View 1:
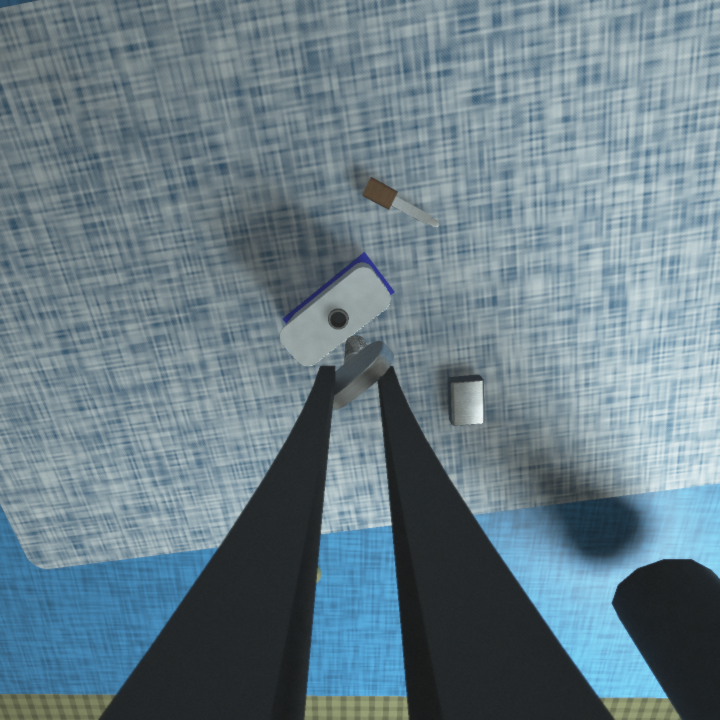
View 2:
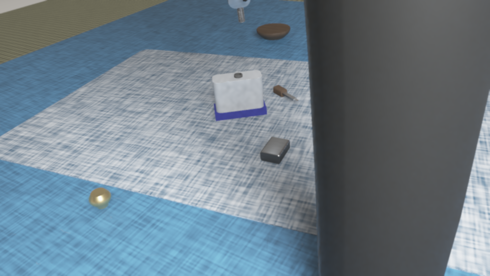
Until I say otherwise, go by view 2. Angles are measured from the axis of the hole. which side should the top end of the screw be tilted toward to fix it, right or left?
right
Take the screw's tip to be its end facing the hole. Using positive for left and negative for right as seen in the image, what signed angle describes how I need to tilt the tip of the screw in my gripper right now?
3°
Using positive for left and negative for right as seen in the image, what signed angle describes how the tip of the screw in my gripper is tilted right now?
-3°
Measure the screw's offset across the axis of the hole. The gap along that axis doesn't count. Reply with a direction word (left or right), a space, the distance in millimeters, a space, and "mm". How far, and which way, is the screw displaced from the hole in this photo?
right 10.4 mm
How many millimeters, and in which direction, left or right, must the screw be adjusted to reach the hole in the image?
10.4 mm, left
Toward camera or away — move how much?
2.0 mm away from the camera.
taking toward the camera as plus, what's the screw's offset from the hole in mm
+2.0 mm
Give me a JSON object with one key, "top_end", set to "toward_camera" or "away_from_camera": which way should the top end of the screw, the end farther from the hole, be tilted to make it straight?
{"top_end": "away_from_camera"}
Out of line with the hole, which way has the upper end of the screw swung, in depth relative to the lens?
Toward the lens
